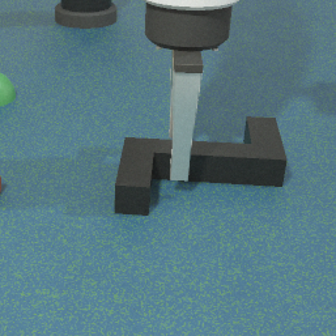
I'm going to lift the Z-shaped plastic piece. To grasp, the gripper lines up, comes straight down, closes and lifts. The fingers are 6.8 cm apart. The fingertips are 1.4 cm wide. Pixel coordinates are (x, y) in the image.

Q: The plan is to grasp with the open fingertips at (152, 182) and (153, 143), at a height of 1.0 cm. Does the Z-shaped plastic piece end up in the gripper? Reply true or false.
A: false
